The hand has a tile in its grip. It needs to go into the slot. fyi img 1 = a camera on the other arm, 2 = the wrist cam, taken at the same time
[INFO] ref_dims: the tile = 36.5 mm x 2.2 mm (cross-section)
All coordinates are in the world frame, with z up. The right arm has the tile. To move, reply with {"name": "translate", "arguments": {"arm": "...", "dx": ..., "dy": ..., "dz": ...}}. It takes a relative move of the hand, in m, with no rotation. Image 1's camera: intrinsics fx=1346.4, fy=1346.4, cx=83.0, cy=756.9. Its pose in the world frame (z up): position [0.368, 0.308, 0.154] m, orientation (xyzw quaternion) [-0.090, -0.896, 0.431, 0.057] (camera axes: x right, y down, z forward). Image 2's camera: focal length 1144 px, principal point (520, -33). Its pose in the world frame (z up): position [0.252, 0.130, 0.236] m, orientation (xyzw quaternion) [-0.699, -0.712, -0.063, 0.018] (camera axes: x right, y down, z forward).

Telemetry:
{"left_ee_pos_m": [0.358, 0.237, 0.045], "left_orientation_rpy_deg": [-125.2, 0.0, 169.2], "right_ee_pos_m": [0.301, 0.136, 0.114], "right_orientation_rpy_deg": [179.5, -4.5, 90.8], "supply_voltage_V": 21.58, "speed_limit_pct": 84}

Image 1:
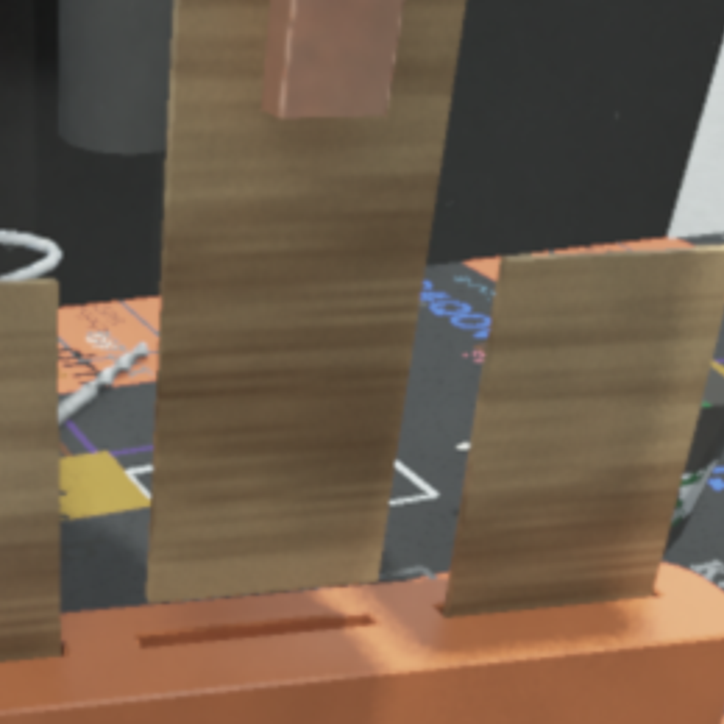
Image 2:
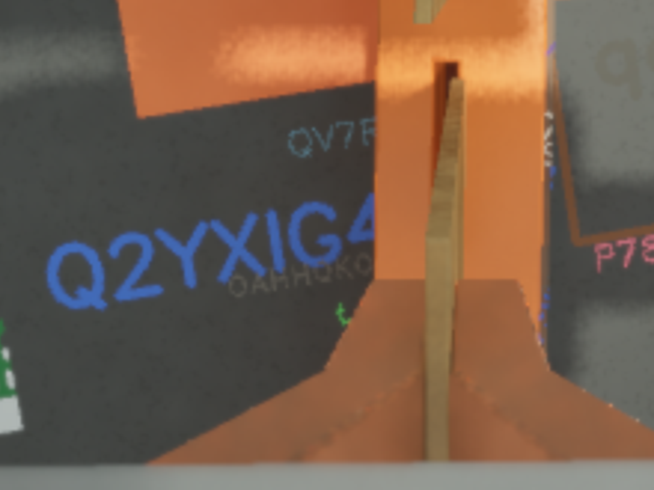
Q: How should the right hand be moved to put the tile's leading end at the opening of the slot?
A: {"name": "translate", "arguments": {"arm": "right", "dx": -0.001, "dy": -0.002, "dz": -0.008}}
